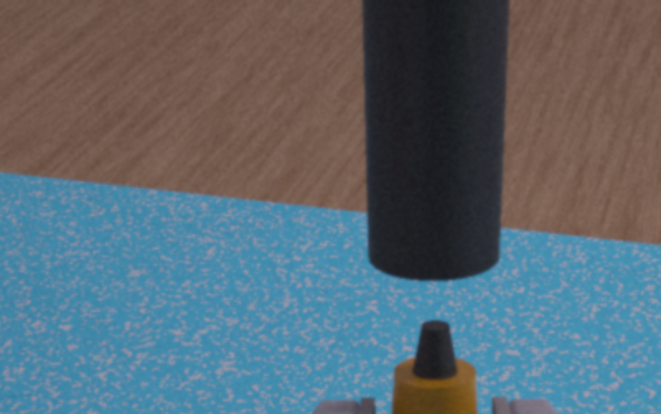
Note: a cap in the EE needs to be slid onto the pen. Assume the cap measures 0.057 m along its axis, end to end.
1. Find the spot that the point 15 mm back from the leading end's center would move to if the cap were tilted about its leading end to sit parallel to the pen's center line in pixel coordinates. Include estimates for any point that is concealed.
[435, 124]

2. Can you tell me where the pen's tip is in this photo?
[435, 325]

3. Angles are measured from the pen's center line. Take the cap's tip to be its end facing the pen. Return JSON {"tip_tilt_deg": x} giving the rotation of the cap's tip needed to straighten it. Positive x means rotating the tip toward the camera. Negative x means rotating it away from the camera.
{"tip_tilt_deg": 1.6}

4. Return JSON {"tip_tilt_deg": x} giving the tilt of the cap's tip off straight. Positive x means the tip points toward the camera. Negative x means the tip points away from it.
{"tip_tilt_deg": -1.6}

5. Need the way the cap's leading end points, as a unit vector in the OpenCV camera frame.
[0.02, 0.86, 0.52]

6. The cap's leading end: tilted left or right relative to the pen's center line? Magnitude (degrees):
0.3° right

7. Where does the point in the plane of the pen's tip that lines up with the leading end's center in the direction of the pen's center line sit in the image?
[432, 327]

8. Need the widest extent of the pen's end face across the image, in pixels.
28

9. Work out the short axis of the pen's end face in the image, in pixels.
10

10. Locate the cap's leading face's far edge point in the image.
[433, 237]

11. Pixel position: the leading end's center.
[433, 259]

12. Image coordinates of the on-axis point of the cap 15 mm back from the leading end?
[434, 125]

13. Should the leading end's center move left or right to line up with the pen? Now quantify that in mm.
0 mm

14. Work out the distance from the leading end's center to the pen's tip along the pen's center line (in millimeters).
8
